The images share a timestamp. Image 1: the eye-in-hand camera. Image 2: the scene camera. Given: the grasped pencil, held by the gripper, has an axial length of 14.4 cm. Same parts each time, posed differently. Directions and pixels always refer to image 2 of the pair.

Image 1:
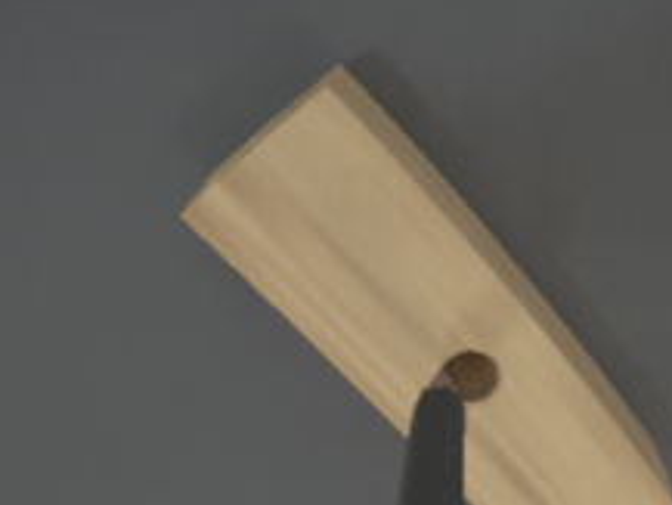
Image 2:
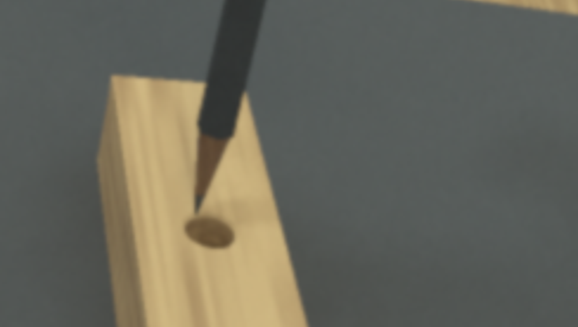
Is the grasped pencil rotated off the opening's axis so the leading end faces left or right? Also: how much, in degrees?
left, 1°
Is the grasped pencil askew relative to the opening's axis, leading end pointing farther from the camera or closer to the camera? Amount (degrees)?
closer, 9°
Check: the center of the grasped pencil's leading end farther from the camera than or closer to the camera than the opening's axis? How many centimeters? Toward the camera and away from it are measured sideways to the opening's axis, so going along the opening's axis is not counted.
farther, 0.43 cm

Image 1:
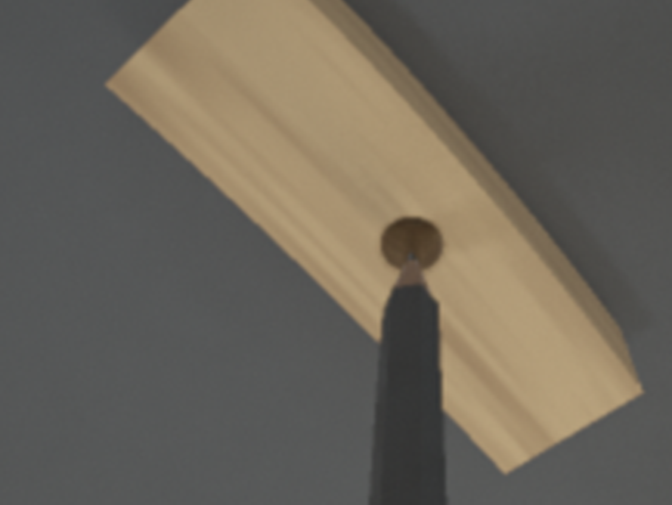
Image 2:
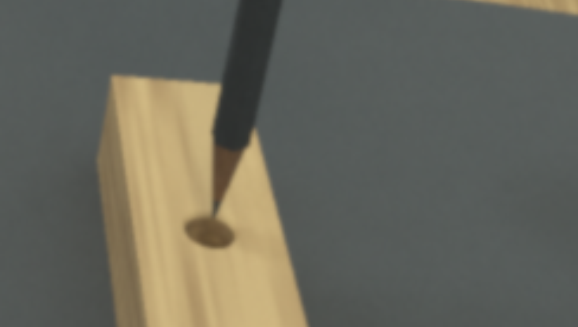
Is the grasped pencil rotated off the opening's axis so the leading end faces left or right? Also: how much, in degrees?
0°
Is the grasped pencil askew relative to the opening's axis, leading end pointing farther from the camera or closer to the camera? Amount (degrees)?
0°
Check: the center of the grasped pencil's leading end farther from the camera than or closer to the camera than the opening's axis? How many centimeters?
0.00 cm

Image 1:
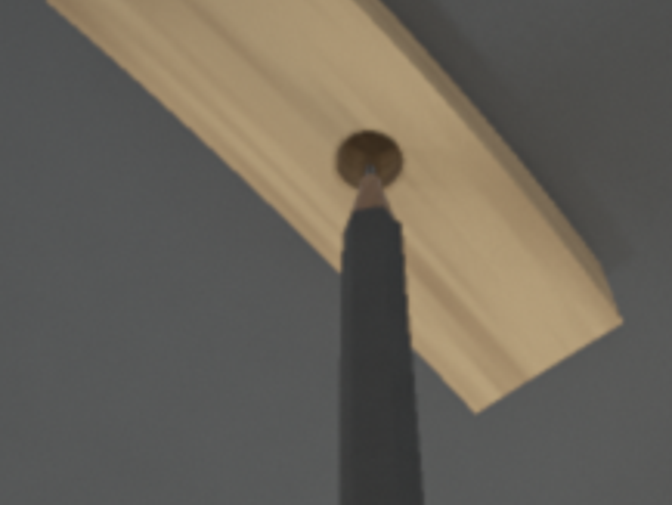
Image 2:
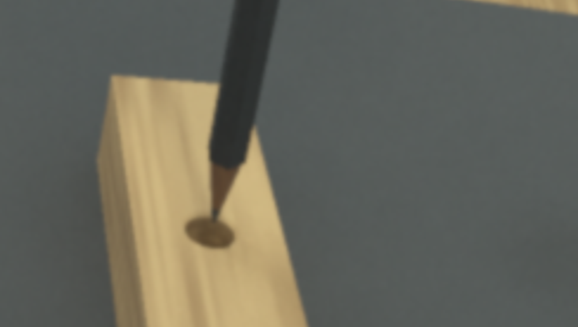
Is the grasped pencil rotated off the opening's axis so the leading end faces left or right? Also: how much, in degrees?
right, 1°
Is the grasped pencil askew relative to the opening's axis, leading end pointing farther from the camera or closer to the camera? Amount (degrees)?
farther, 10°
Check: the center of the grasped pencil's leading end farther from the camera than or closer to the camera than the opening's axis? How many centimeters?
closer, 0.01 cm

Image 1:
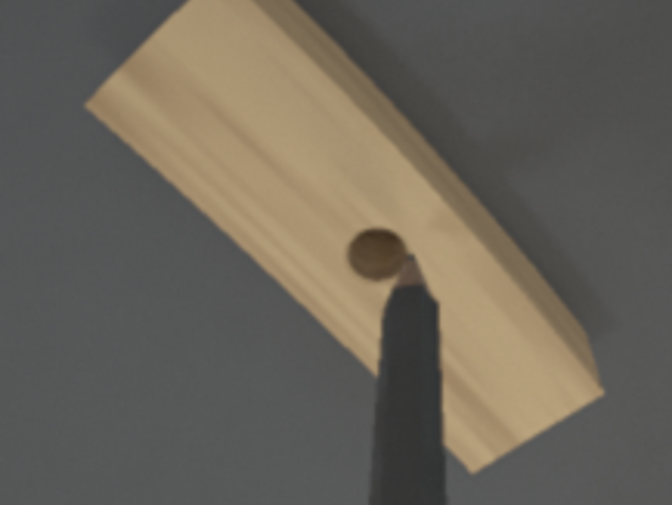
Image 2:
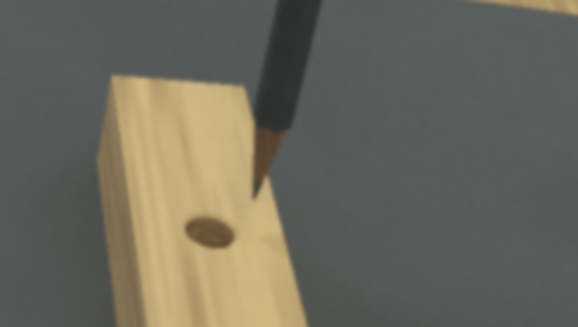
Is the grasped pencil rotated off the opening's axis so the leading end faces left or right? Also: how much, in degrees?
0°
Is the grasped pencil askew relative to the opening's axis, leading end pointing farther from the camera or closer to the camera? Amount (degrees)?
0°

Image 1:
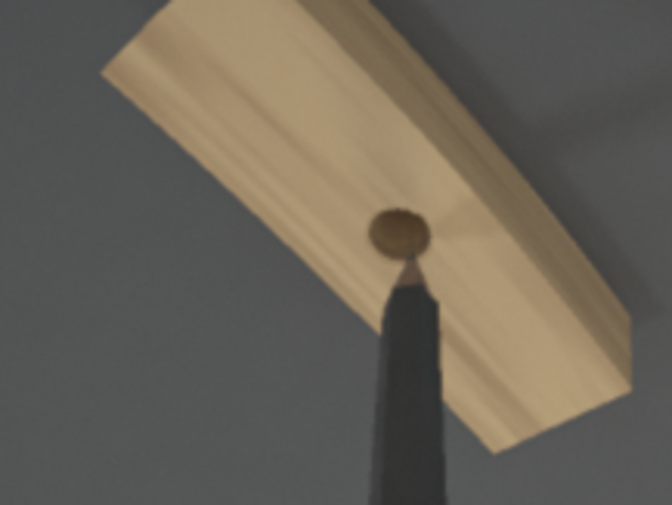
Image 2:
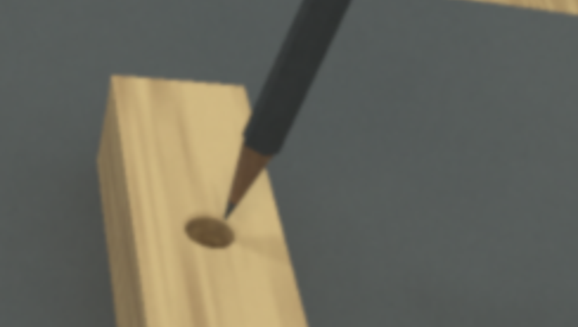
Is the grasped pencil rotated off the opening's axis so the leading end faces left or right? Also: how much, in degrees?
left, 10°
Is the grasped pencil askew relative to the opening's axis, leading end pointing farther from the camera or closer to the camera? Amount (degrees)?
closer, 3°
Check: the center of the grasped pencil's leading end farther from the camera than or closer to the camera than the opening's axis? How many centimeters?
closer, 0.17 cm

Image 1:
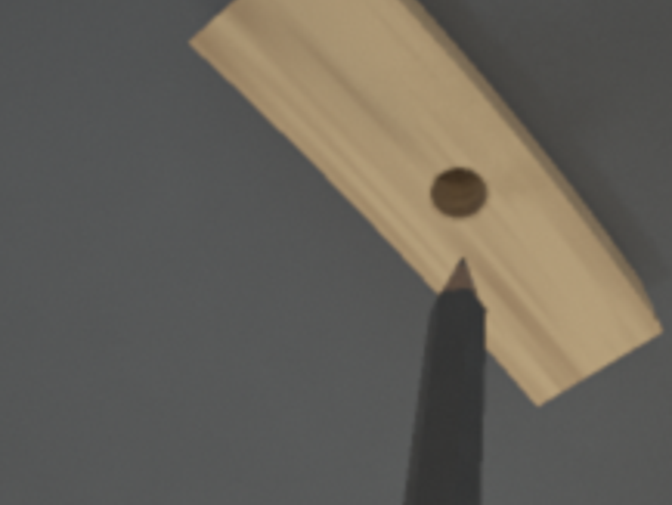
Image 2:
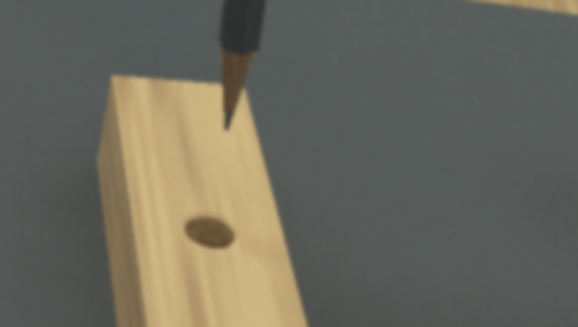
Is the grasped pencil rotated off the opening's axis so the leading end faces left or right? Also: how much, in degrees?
right, 4°
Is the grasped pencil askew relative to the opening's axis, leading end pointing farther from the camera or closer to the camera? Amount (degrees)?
closer, 2°
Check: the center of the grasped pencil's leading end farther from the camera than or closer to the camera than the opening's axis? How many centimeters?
closer, 0.20 cm
